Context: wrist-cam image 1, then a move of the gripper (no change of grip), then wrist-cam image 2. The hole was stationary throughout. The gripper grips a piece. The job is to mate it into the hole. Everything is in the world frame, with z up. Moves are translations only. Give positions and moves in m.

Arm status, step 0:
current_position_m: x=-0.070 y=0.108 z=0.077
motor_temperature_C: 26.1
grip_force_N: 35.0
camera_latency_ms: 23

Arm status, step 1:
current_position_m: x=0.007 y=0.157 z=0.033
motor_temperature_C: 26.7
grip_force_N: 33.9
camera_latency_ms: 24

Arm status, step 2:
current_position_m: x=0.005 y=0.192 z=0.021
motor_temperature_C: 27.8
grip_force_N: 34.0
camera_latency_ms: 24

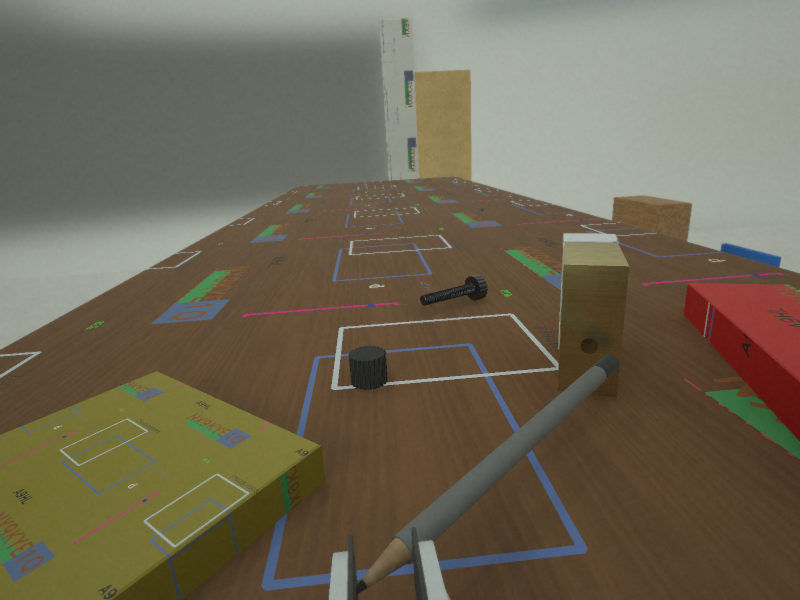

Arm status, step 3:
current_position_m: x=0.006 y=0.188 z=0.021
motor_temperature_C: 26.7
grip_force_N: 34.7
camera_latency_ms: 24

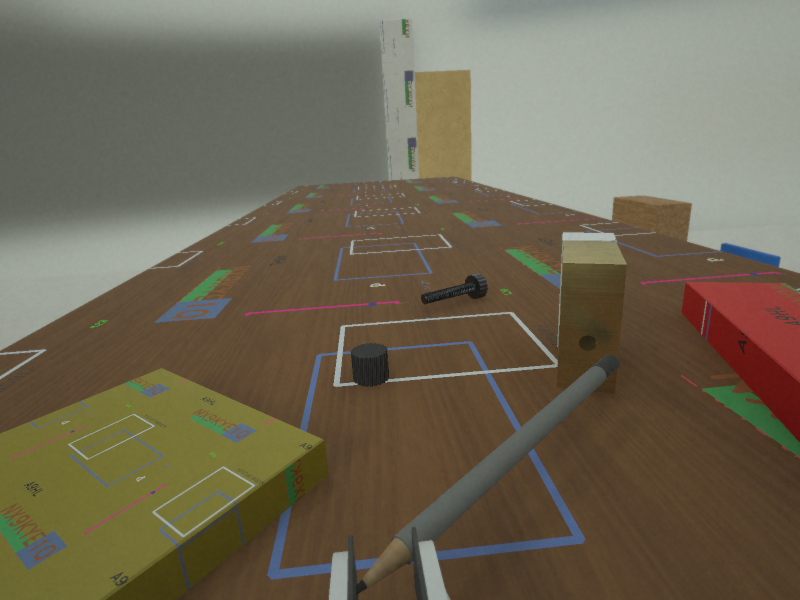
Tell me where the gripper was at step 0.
x=-0.070 y=0.108 z=0.077
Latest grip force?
34.7 N
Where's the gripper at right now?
x=0.006 y=0.188 z=0.021
